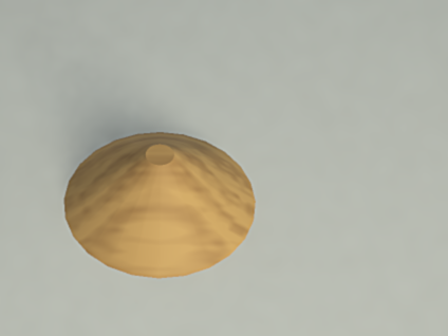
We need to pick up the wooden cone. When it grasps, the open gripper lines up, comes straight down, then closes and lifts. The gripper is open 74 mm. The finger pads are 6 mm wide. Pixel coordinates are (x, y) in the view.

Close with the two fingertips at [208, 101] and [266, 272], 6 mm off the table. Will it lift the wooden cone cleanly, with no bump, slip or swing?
No
